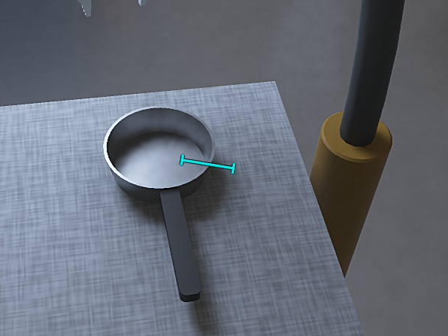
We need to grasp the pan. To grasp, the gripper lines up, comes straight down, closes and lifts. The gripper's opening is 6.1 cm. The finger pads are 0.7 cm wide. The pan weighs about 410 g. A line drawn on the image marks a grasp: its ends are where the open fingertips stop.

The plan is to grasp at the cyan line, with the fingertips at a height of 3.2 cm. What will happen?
It swings in the fingers, since they grip too far from its center of mass.
